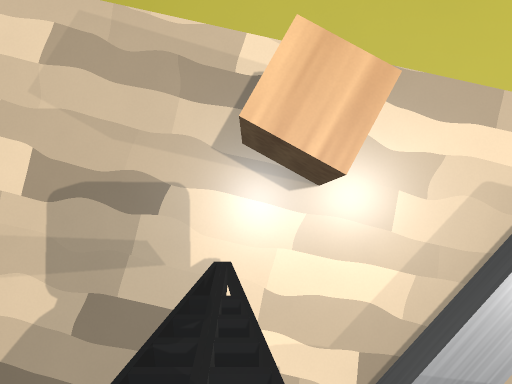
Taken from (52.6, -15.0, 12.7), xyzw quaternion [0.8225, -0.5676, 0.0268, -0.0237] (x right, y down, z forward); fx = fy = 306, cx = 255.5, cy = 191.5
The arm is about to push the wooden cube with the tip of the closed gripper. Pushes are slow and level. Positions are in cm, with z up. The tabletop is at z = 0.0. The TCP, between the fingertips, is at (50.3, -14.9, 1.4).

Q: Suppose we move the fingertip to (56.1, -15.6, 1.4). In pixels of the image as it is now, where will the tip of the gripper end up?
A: (296, 133)

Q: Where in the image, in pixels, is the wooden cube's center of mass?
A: (309, 112)

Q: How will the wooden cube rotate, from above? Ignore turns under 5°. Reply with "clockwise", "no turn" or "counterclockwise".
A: no turn
